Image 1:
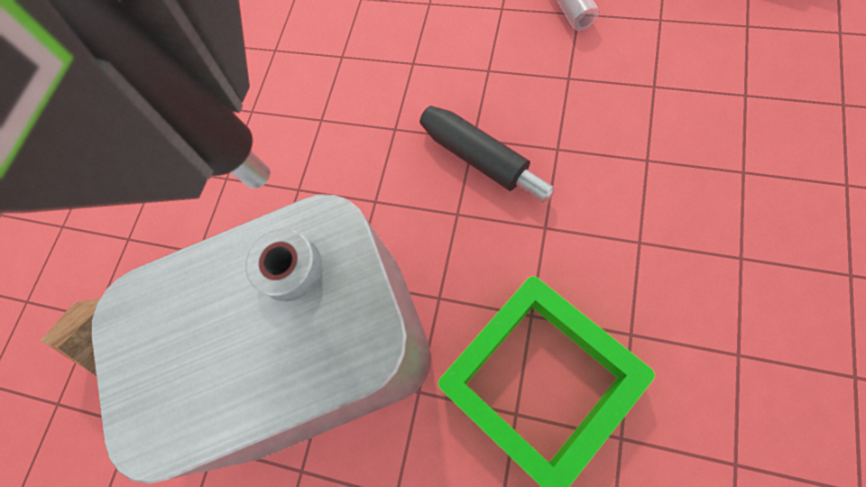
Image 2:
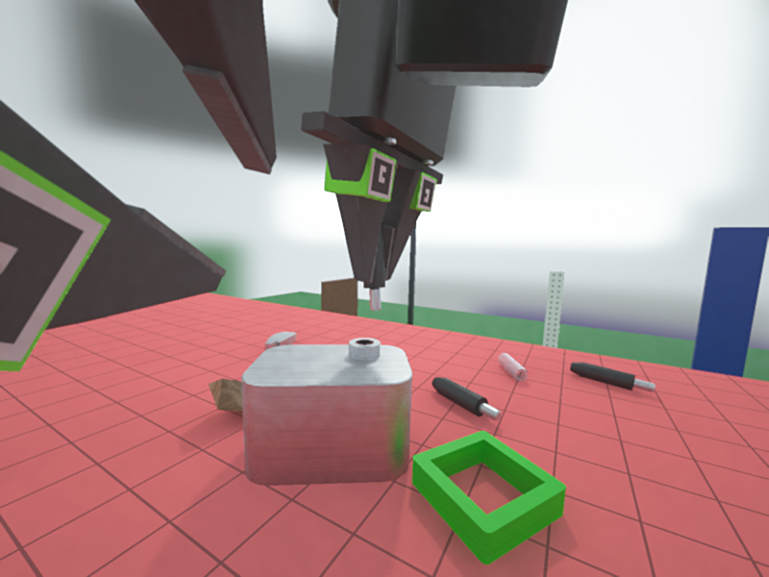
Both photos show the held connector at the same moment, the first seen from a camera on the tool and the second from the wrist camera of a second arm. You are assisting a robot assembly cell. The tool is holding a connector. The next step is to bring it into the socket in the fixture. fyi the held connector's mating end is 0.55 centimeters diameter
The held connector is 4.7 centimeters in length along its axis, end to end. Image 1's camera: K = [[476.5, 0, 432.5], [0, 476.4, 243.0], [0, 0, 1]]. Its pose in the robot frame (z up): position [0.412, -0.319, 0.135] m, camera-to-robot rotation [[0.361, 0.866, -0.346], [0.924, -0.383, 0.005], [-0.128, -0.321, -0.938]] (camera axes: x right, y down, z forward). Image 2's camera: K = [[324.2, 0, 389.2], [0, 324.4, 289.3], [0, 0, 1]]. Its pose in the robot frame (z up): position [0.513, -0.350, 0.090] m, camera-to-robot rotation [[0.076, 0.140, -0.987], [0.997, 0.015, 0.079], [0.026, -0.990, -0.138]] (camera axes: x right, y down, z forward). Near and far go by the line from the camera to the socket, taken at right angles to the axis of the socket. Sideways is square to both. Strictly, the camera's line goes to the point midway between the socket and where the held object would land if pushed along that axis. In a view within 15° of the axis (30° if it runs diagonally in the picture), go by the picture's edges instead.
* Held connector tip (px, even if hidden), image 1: (259, 177)
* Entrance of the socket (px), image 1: (278, 260)
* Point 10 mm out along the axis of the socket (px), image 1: (254, 245)
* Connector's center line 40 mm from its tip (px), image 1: (67, 15)
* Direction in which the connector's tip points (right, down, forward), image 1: [0.21, 0.33, 0.92]
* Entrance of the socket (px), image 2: (364, 342)
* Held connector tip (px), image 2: (375, 309)
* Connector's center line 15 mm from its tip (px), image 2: (374, 279)
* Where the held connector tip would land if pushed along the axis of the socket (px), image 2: (375, 335)
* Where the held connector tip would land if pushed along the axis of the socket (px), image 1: (287, 203)
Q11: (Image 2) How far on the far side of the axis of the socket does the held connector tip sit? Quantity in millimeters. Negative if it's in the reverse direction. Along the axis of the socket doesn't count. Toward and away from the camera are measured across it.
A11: +11.7
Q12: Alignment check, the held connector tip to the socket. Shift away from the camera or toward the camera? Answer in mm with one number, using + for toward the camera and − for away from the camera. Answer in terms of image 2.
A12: +11.7
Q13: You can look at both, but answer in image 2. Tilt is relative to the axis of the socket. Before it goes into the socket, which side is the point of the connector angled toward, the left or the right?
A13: It's angled toward the right.
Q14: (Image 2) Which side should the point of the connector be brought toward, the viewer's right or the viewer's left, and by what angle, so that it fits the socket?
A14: The viewer's left, 4°
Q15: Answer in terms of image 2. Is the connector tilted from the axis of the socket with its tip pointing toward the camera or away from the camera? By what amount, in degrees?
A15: Toward, 2 deg
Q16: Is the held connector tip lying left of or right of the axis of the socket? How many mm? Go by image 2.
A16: Right, 5.0 mm
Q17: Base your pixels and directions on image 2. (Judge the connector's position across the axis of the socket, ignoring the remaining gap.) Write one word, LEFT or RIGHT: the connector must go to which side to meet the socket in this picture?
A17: LEFT
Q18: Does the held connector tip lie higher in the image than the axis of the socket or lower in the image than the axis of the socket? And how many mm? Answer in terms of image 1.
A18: Higher, 10.3 mm
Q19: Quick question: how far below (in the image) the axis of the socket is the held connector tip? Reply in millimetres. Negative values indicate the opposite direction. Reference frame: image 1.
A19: -10.3
